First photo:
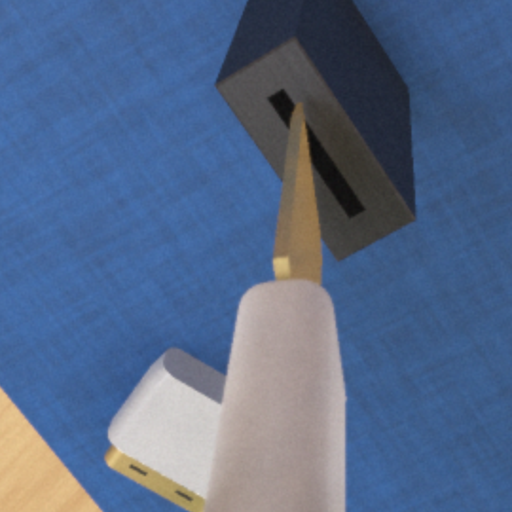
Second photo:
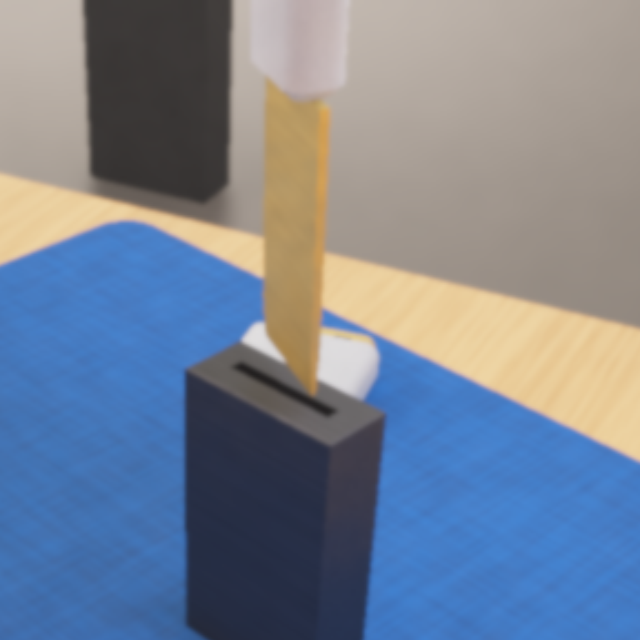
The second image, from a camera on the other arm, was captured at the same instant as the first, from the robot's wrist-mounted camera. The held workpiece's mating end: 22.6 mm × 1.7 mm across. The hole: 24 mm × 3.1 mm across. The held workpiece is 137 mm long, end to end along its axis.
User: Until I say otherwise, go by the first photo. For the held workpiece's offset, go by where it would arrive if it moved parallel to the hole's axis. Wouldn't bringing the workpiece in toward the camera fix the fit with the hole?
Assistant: Yes

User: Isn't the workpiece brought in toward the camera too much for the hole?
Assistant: No

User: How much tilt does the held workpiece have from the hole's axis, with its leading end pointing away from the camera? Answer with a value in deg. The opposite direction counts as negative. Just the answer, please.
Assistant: 0.7

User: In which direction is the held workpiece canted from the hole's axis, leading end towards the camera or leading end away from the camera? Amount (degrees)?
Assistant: away, 0.7 deg

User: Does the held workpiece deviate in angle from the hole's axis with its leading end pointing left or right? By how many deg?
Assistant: left, 1.4 deg

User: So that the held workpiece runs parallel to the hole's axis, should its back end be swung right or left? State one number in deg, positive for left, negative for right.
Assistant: 1.4

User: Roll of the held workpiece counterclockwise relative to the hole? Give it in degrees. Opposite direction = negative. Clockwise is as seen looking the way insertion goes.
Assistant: -25.3

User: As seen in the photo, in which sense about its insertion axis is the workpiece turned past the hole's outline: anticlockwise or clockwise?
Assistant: clockwise
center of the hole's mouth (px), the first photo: [317, 154]
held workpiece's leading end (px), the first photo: [308, 169]
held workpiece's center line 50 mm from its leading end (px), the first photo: [294, 340]
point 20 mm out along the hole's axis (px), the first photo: [310, 209]
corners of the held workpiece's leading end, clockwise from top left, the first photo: [296, 103], [302, 102], [320, 233], [315, 233]
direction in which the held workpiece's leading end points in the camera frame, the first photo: [0.05, -0.42, 0.91]
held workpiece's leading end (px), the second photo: [289, 363]
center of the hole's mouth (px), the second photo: [283, 388]
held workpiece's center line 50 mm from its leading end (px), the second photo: [296, 90]
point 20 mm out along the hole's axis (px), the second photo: [288, 288]
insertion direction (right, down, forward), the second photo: [0.01, 0.78, 0.62]
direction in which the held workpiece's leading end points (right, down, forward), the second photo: [0.03, 0.77, 0.63]
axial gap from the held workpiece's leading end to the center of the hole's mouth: 0.0047 m
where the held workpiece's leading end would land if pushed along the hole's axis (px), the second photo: [288, 386]
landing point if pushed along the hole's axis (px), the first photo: [310, 157]
